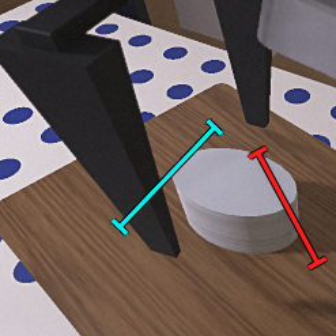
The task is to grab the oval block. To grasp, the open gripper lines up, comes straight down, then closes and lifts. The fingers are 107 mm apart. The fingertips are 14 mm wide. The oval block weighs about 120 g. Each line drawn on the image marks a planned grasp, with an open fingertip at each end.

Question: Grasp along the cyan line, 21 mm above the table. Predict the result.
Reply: The fingers miss it, and close on air.
